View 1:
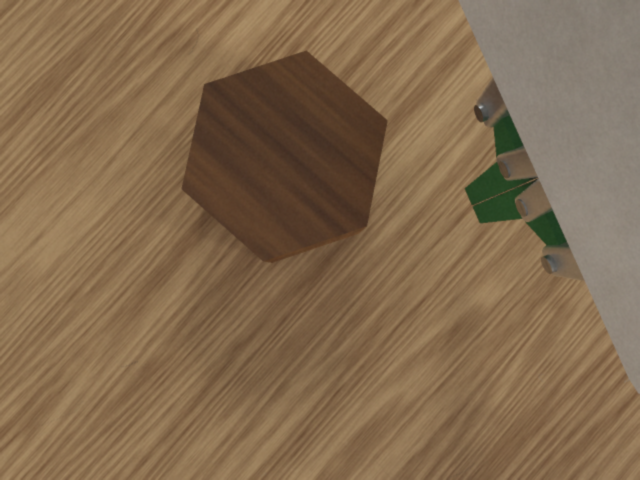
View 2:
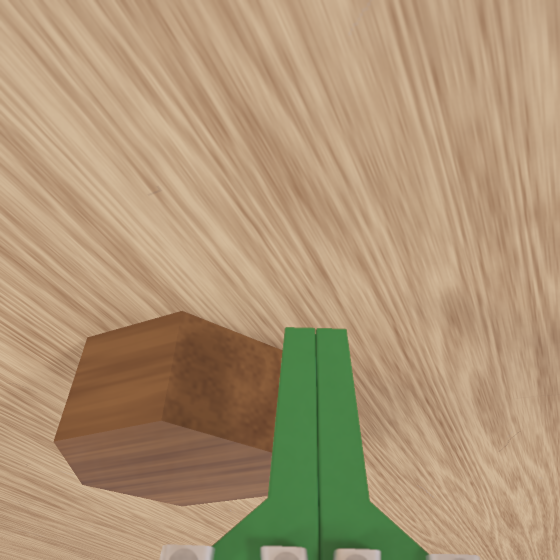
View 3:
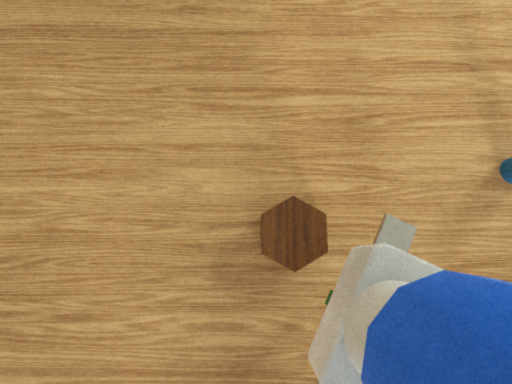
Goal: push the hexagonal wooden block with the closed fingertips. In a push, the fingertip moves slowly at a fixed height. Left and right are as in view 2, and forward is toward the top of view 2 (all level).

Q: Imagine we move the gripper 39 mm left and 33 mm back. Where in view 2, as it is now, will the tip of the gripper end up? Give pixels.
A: (160, 404)

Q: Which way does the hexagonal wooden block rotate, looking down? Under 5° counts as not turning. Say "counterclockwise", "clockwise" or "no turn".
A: counterclockwise
